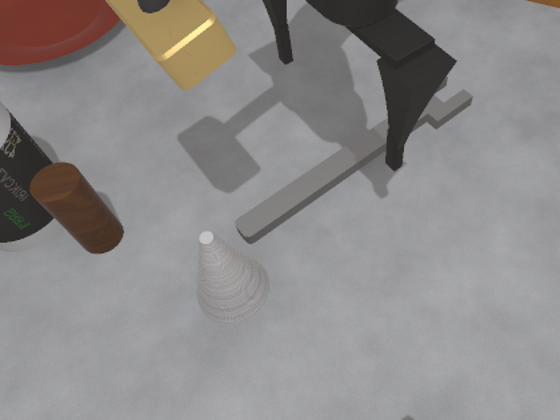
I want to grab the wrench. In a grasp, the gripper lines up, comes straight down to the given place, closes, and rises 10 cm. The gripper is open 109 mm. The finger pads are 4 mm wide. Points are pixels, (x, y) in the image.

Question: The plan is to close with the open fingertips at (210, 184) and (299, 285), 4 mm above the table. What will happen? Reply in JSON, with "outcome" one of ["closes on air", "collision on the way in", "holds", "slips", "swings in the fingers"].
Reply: {"outcome": "swings in the fingers"}
